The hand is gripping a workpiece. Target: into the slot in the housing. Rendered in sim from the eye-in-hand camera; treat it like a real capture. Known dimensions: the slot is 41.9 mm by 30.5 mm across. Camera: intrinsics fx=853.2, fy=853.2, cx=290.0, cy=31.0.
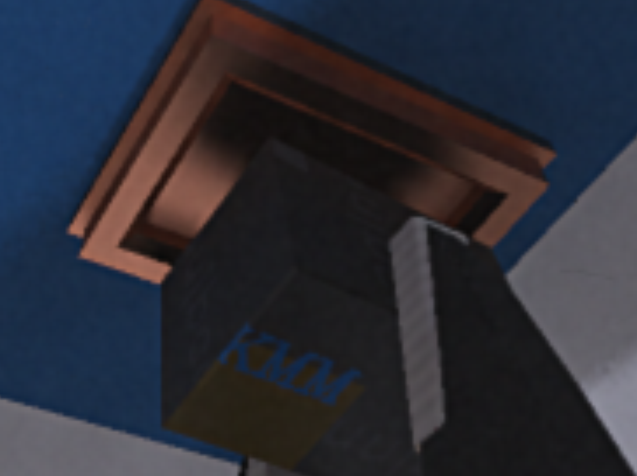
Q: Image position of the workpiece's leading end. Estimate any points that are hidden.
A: [329, 261]

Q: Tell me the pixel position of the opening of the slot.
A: [312, 220]

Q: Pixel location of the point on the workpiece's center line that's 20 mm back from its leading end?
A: [358, 376]

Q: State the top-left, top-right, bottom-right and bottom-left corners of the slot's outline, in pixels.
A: [232, 89], [490, 198], [377, 328], [134, 242]

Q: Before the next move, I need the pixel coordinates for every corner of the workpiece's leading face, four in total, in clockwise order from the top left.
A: [270, 139], [484, 246], [378, 363], [166, 276]

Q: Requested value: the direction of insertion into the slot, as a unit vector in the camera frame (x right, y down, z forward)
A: [-0.05, -0.52, 0.85]

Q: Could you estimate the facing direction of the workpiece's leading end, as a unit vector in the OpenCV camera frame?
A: [-0.13, -0.44, 0.89]

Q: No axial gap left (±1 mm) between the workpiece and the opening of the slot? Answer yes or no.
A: No

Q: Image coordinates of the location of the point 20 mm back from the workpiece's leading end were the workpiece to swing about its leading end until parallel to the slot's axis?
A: [344, 386]

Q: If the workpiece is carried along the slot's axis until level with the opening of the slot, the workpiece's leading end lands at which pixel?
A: [325, 228]

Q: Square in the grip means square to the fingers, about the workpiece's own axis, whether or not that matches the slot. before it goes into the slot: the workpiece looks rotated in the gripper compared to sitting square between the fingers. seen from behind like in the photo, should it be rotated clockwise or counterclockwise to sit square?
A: counterclockwise

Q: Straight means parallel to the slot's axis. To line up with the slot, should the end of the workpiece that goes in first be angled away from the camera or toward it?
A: toward

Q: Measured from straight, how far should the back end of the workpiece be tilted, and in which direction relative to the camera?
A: 4°, away from the camera

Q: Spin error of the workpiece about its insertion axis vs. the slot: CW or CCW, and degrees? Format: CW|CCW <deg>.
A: CW 5

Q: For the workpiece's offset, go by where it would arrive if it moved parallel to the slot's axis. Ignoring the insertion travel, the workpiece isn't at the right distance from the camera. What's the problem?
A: It's too far from the camera.

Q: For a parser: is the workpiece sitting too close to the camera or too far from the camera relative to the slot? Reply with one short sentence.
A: It is too far from the camera.

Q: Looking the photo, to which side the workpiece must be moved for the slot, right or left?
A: Left

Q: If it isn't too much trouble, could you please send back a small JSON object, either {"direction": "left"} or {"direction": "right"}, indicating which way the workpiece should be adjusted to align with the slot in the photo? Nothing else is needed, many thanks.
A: {"direction": "left"}

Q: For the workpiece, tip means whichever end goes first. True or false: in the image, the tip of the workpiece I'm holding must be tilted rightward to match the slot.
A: True

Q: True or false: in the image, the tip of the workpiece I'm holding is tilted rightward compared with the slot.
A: False
